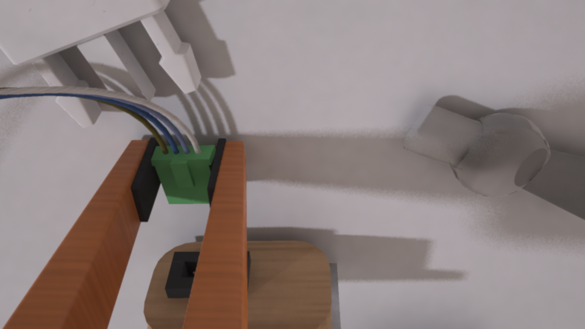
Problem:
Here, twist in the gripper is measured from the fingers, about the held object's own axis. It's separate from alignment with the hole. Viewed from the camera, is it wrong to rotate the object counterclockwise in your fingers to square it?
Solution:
No
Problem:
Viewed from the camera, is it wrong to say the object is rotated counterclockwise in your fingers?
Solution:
Yes
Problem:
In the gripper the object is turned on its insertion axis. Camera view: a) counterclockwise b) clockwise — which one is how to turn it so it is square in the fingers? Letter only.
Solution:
a
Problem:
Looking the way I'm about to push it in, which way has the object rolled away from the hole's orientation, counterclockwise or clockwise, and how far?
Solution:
Clockwise, 5°.
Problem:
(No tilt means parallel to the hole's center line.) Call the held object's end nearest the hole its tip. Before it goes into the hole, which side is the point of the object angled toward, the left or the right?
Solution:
It's angled toward the right.
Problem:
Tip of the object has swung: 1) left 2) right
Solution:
2
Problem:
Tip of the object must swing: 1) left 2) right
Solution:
1
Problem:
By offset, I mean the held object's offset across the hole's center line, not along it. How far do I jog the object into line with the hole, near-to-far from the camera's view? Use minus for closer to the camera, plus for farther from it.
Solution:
-10.3 mm
